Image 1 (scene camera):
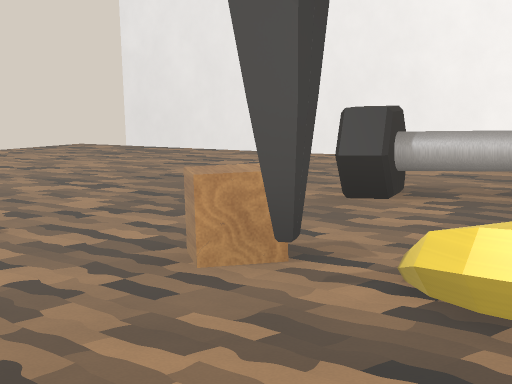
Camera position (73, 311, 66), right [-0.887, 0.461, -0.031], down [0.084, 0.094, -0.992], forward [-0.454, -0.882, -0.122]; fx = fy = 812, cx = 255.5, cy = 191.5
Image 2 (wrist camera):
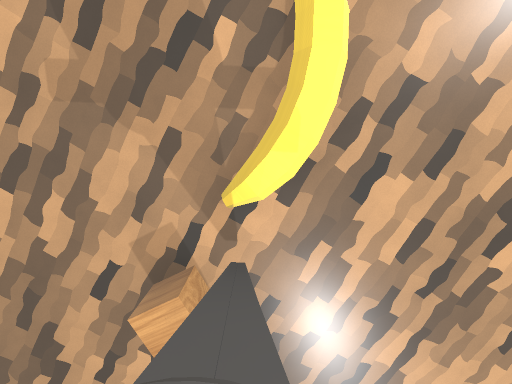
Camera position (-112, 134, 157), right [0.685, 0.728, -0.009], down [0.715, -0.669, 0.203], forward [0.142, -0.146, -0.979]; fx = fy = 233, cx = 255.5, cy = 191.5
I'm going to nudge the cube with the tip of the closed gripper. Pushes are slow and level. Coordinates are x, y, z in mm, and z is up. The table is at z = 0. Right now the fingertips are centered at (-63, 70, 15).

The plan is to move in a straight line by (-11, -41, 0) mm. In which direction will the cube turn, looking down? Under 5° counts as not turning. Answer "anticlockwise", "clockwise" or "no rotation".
anticlockwise

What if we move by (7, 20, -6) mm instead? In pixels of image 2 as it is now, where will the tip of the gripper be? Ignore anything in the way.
(266, 249)

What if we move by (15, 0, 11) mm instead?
(252, 290)
